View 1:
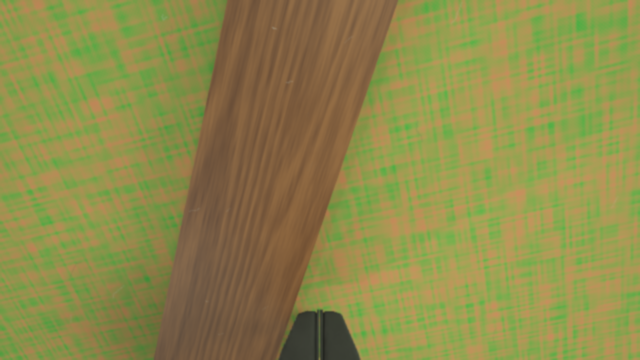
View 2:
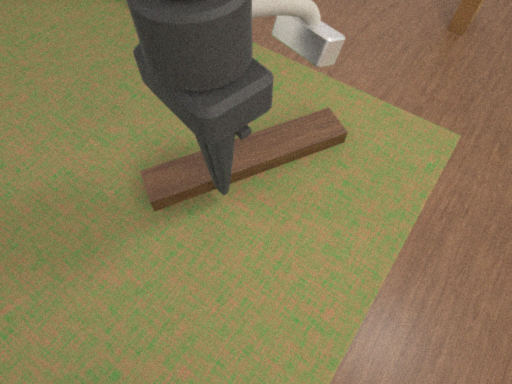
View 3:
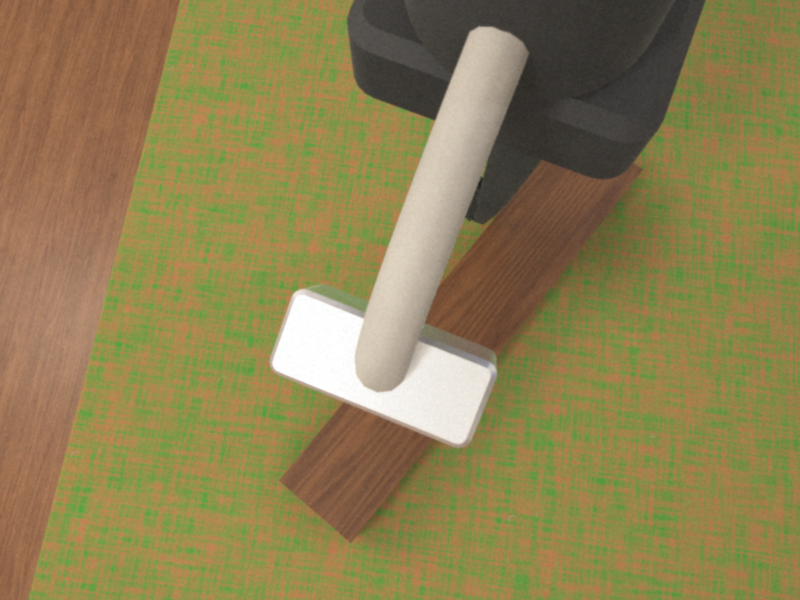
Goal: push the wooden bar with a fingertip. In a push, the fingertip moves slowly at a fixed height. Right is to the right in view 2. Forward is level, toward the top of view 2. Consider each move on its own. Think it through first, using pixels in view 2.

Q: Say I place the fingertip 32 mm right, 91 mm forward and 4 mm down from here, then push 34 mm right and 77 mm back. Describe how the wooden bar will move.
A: Center of mass: [247, 155]
Path: [253, 123] to [286, 180]
Looking along the push, its line passes 24 mm left of the center of mass.
Pushing on the left turns it clockwise.
Answer: It slides, and turns clockwise by about 35° (seen from above).

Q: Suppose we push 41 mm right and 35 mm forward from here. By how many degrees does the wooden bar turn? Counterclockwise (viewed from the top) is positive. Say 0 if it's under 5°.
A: Center of mass: [247, 155]
Path: [221, 189] to [262, 161]
Looking along the push, its line passes 18 mm right of the center of mass.
The fingertip meets that side 73° from head-on, so it slides along it, and the force ends up near the center of mass.
Answer: 0

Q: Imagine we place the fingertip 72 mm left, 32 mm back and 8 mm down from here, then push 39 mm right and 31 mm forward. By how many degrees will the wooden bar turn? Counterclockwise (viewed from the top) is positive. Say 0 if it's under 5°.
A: Center of mass: [247, 155]
Path: [147, 222] to [189, 195]
The line of the push goes through the center of mass.
That leaves almost no lever to turn it.
Answer: 0

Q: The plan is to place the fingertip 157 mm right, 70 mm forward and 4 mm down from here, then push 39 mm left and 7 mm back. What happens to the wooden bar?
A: Center of mass: [247, 155]
Path: [365, 138] to [331, 143]
Looking along the push, its line passes 1 mm right of the center of mass.
That leaves almost no lever to turn it.
Answer: It slides along with almost no turn.

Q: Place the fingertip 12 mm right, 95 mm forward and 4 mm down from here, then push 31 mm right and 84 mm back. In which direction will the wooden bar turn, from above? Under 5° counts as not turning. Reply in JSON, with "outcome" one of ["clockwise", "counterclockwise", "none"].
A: Center of mass: [247, 155]
Path: [236, 121] to [264, 182]
Looking along the push, its line passes 5 mm left of the center of mass.
Pushing on the left turns it clockwise.
Answer: {"outcome": "clockwise"}

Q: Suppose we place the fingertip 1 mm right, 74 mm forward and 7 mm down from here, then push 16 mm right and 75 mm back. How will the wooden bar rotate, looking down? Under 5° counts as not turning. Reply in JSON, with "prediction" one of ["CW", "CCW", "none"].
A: Center of mass: [247, 155]
Path: [226, 137] to [238, 194]
Looking along the push, its line passes 18 mm right of the center of mass.
Pushing on the right turns it counterclockwise.
Answer: {"prediction": "CCW"}
